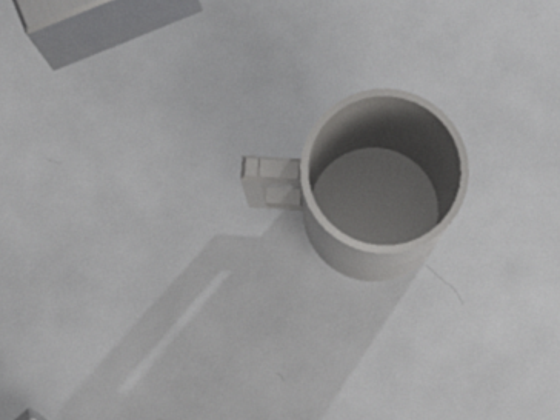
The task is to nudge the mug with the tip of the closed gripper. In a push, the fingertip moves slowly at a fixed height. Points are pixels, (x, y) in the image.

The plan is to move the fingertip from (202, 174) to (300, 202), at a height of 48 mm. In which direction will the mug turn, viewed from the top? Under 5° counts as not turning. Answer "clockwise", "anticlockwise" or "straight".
anticlockwise
